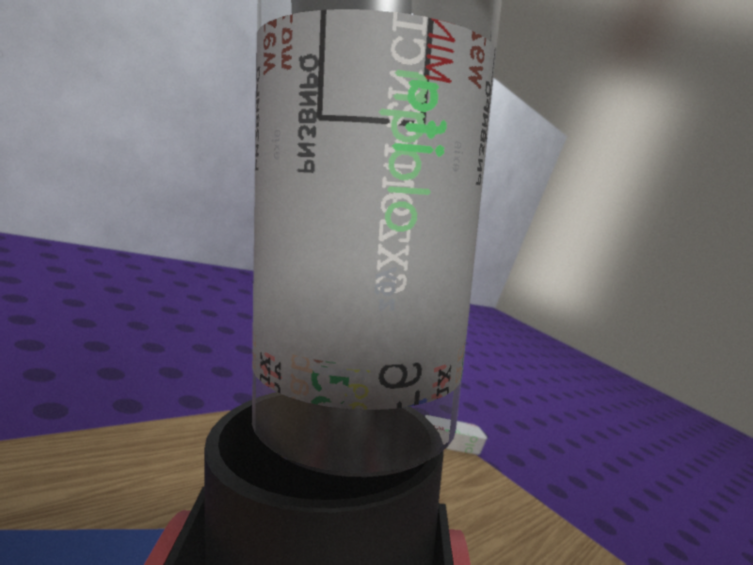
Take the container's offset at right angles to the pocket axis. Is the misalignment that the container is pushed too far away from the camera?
Yes
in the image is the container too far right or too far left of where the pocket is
too far right
